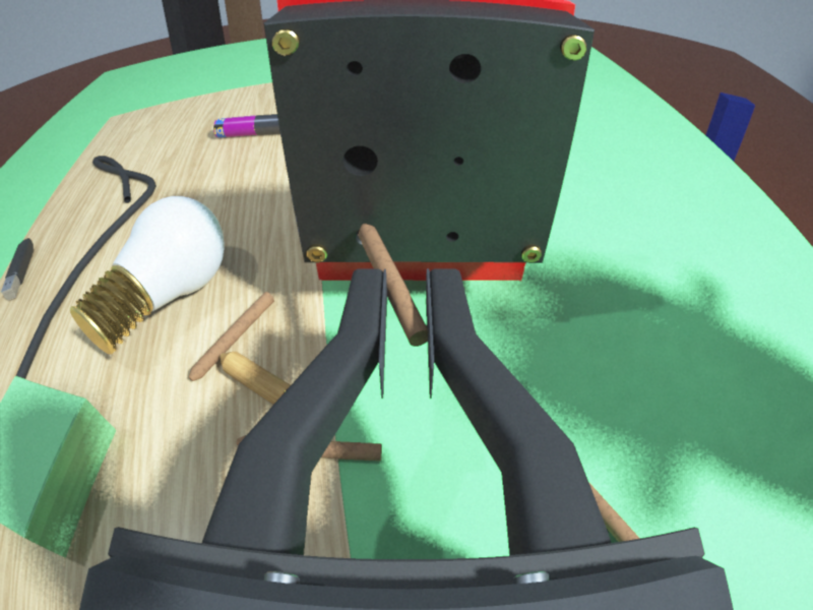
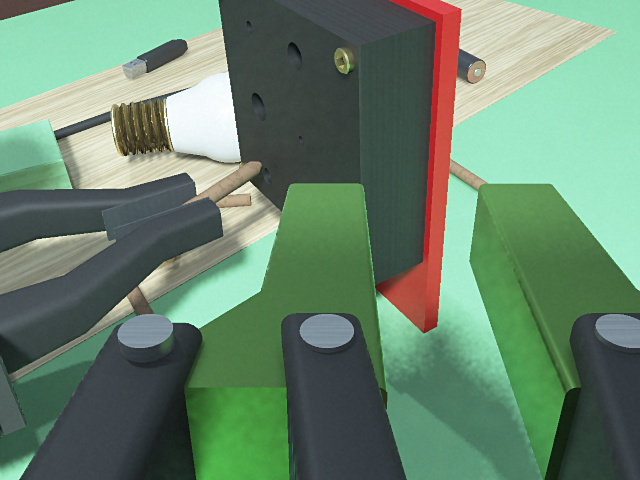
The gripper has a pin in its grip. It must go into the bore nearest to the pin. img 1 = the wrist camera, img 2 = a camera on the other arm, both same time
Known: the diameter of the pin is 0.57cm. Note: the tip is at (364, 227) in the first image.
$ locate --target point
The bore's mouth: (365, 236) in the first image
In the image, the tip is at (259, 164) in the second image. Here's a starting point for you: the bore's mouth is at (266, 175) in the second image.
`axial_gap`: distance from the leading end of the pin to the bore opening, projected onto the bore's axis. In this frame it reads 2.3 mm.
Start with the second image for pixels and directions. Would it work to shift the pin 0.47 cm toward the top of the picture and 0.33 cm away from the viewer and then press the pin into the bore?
No. That move goes the wrong way. Swing the pin's tail end 10.1° toward the top of the picture and 17.5° away from the viewer, pivoting on its tip. Shift the pin 0.47 cm toward the bottom of the picture and 0.33 cm away from the viewer. Then guide it straight in.
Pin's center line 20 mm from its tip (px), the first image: (383, 266)
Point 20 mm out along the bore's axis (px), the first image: (361, 279)
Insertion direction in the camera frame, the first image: [0.00, -0.74, 0.68]
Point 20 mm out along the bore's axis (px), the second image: (217, 194)
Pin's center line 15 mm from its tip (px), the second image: (231, 183)
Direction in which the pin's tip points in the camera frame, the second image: [0.61, -0.50, 0.62]
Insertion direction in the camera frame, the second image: [0.84, -0.37, 0.39]
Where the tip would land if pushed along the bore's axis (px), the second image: (265, 162)
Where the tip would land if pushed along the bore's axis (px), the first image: (364, 222)

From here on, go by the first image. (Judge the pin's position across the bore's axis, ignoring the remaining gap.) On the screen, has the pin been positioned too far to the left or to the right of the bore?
It has been positioned too far to the left.

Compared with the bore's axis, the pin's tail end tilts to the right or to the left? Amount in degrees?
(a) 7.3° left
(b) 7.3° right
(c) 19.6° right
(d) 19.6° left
c
